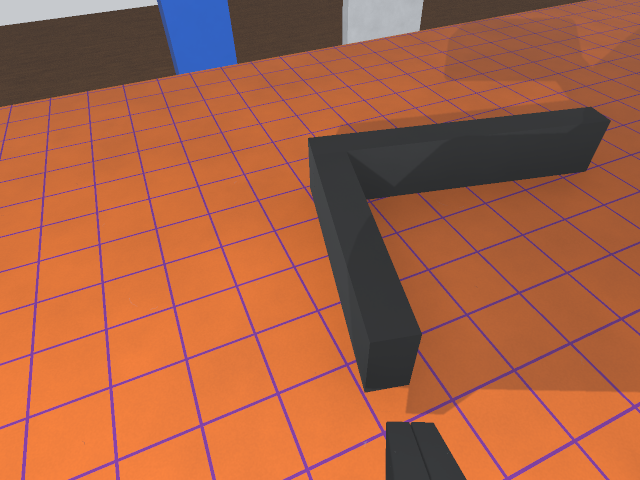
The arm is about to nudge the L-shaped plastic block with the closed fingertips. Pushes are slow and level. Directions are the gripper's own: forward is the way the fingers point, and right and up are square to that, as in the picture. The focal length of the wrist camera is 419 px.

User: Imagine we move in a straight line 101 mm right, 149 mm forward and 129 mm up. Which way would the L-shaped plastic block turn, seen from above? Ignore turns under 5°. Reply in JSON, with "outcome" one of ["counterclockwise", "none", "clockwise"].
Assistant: {"outcome": "counterclockwise"}

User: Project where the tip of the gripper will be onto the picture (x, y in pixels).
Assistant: [537, 116]

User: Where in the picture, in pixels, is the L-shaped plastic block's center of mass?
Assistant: [420, 188]

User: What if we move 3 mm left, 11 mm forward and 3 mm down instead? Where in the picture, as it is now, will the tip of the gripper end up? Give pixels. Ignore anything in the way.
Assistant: [393, 443]

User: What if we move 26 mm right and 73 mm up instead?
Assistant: [509, 190]

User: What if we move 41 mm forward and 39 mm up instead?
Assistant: [391, 291]
